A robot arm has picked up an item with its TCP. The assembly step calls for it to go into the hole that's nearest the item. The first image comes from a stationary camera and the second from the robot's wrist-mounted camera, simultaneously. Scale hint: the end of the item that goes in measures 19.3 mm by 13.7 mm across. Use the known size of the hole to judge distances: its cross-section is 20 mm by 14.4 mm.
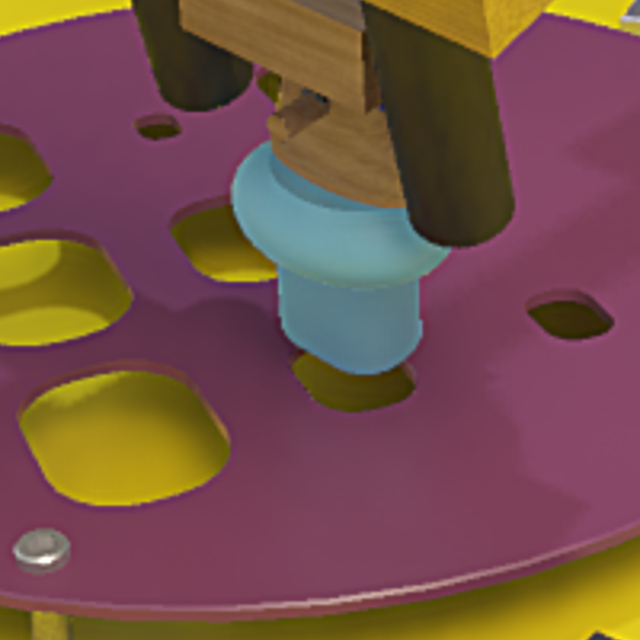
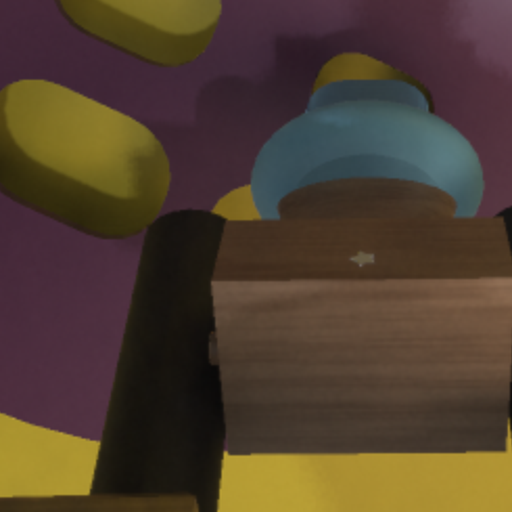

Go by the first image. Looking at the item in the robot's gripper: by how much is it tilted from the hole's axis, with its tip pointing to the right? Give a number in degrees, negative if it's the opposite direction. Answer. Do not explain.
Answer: 0
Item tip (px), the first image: (350, 332)
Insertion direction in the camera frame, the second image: [0.11, -0.33, 0.94]
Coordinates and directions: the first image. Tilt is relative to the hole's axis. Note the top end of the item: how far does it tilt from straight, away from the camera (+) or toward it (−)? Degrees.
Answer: -8°
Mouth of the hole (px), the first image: (352, 369)
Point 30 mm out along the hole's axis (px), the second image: (348, 180)
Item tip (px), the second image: (367, 117)
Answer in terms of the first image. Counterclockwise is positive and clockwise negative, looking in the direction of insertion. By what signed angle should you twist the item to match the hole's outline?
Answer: -25°
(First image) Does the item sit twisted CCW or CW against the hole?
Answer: It sits twisted 25° CCW.
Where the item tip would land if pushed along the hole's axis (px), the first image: (352, 369)
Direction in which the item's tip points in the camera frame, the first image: [0.07, 0.85, 0.53]
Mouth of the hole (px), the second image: (371, 104)
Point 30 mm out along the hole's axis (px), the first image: (341, 172)
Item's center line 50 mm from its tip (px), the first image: (334, 15)
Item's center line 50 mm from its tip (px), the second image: (366, 315)
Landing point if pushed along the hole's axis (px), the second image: (371, 104)
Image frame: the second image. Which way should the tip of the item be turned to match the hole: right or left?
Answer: Right
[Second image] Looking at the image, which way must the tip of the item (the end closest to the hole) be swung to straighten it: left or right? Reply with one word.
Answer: right
